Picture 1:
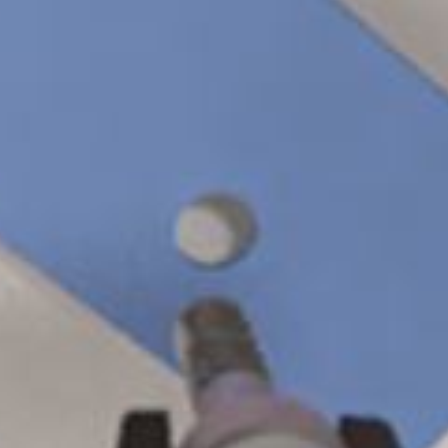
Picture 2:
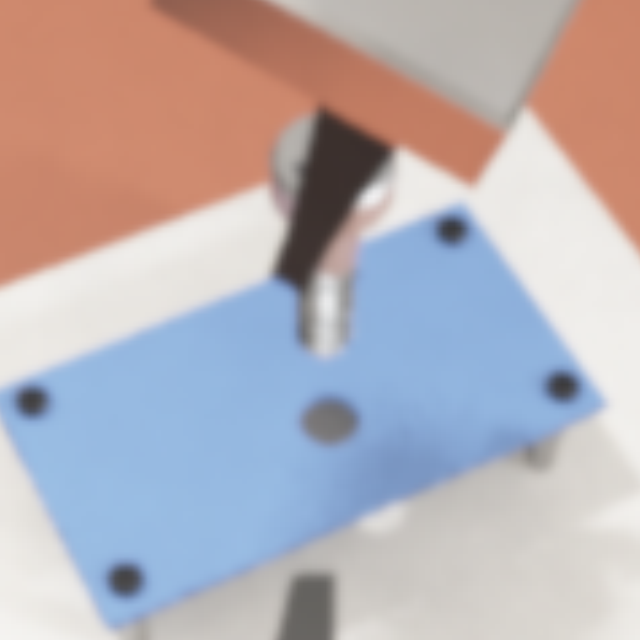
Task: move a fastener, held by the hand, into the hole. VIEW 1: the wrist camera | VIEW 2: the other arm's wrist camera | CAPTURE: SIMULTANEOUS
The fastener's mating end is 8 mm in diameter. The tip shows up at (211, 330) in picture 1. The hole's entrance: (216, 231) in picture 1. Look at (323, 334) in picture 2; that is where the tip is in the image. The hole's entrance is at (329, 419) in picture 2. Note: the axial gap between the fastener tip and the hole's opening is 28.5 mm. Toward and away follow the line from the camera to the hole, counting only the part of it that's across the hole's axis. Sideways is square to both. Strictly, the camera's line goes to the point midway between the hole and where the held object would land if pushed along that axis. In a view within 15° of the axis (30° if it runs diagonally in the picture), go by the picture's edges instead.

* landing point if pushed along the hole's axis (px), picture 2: (315, 443)
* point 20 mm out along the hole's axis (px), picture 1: (244, 298)
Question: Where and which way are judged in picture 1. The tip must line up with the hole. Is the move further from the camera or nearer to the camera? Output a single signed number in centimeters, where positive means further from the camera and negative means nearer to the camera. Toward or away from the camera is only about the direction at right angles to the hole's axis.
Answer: 0.21
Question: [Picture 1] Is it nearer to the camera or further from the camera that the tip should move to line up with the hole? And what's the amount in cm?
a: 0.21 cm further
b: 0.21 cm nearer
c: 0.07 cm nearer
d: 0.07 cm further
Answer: a
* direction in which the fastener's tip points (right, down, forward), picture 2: [-0.01, 0.47, 0.89]
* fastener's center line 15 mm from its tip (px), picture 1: (232, 394)
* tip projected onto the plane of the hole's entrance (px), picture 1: (175, 229)
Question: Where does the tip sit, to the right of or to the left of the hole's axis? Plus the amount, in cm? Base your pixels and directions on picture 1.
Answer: 0.43 cm left
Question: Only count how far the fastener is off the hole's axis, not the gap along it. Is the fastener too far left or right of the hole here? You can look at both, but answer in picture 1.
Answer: left
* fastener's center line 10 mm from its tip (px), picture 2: (325, 290)
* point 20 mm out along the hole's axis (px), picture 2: (335, 344)
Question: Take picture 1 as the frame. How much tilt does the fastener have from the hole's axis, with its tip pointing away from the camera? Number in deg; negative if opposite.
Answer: 0
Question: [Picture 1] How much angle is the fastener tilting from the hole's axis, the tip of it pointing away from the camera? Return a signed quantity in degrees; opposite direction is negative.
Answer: 0
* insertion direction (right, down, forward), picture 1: [-0.04, -0.42, 0.90]
